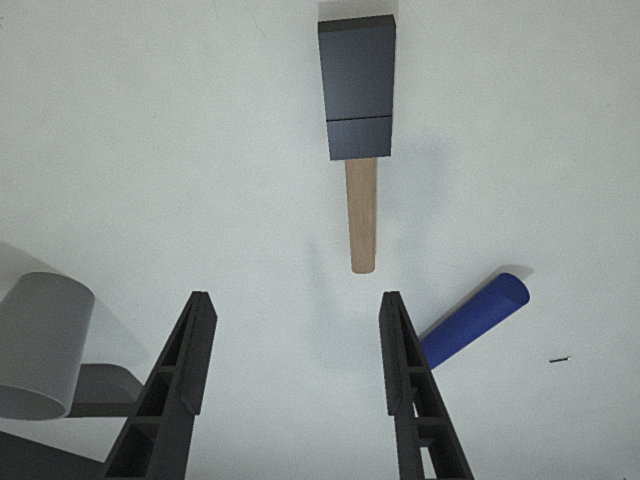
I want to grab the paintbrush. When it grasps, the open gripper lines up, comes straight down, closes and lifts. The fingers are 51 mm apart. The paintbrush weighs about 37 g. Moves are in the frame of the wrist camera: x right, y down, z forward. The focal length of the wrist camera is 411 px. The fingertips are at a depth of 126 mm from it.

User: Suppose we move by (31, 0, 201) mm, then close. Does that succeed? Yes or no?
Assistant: Yes

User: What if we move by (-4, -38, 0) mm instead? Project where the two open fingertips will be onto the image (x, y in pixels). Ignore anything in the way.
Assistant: (200, 180) and (367, 180)

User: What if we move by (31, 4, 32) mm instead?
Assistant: (314, 300) and (447, 300)

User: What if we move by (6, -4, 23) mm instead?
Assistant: (246, 282) and (388, 282)

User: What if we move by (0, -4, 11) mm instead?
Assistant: (222, 287) and (376, 287)

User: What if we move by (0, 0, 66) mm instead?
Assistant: (250, 282) and (359, 282)

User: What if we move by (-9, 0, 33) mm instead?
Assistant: (212, 290) and (344, 290)

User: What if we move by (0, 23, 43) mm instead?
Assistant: (240, 343) and (365, 343)
